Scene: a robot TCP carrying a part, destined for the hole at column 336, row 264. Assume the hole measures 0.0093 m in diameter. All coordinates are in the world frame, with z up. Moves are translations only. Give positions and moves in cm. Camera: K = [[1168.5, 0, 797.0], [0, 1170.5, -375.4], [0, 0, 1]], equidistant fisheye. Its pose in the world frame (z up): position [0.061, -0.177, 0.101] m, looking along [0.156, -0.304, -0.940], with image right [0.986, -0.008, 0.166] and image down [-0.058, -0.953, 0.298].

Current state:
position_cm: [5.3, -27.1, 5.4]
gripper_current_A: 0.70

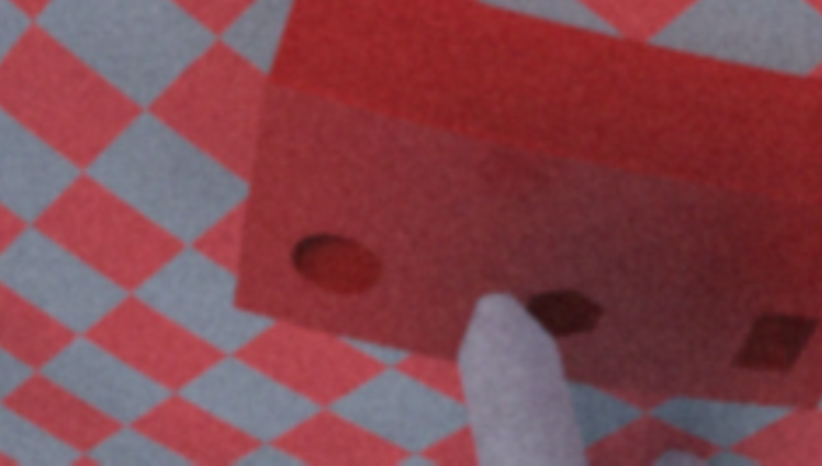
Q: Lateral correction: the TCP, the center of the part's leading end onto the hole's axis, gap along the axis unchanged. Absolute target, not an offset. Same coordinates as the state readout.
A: [3.6, -27.5, 5.4]

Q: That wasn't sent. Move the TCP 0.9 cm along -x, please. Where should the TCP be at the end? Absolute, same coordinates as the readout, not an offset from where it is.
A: [4.4, -27.1, 5.4]
